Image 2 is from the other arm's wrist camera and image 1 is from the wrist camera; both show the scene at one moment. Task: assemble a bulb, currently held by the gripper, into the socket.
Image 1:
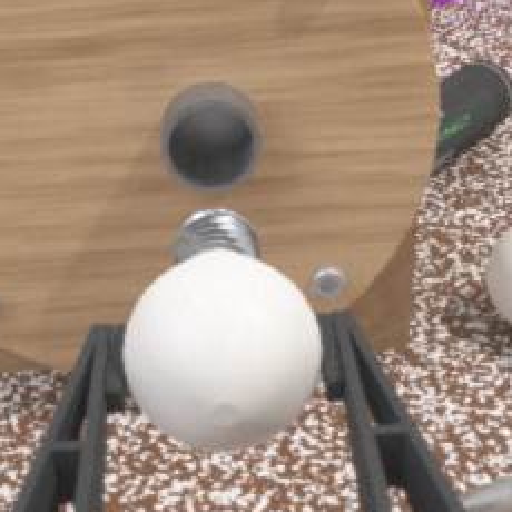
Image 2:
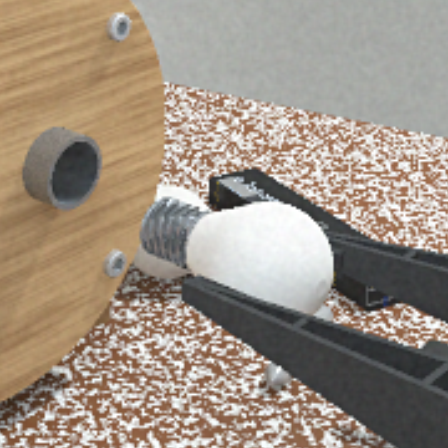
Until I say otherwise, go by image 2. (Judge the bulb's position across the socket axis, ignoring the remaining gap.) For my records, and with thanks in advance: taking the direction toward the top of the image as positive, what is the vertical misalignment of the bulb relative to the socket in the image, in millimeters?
-4 mm
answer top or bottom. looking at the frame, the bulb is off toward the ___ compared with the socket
bottom
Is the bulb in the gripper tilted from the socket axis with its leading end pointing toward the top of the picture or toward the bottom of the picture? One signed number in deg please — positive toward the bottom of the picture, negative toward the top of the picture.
0
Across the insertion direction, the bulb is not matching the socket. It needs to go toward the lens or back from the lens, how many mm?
Toward the lens, 2 mm.
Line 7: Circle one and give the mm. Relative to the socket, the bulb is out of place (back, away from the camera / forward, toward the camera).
Back, away from the camera, 2 mm
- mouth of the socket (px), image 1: (211, 148)
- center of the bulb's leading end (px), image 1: (216, 244)
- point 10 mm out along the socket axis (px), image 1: (212, 173)
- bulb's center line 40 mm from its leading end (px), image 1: (224, 393)
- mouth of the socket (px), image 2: (75, 173)
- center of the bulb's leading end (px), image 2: (158, 224)
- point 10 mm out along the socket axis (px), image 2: (106, 185)
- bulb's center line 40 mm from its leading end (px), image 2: (303, 281)
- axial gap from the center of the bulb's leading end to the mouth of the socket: 26 mm
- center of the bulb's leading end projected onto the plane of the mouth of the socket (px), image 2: (74, 191)
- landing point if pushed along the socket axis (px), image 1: (212, 171)
